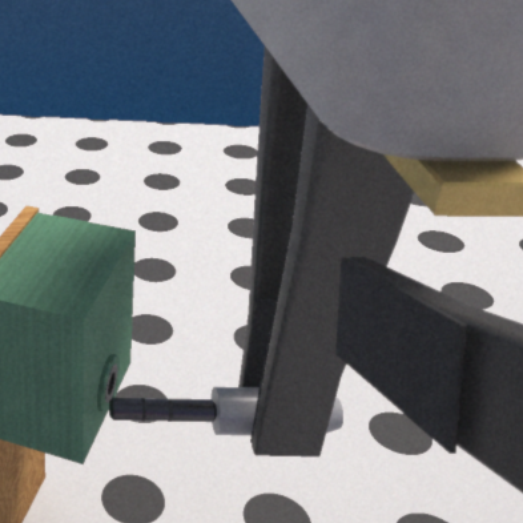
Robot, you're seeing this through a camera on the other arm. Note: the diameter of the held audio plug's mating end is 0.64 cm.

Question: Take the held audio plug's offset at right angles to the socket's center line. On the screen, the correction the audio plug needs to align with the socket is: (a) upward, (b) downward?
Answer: (a) upward

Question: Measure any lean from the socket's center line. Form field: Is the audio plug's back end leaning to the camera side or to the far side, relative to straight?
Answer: The back end leans 17° to the far side.

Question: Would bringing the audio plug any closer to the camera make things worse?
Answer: Yes

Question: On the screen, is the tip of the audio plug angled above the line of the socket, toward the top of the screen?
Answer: No

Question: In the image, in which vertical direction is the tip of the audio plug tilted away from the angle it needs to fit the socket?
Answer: Down
